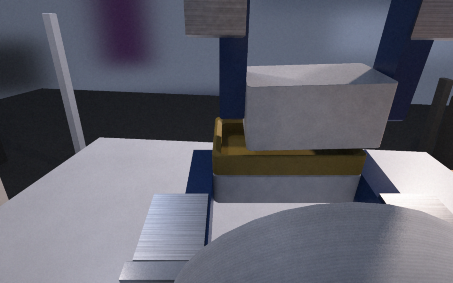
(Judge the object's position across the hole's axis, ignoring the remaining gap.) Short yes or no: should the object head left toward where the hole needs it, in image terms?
Yes

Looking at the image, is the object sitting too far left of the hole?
No

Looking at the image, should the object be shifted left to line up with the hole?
Yes

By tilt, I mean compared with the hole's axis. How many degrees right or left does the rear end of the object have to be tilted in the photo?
2° right.
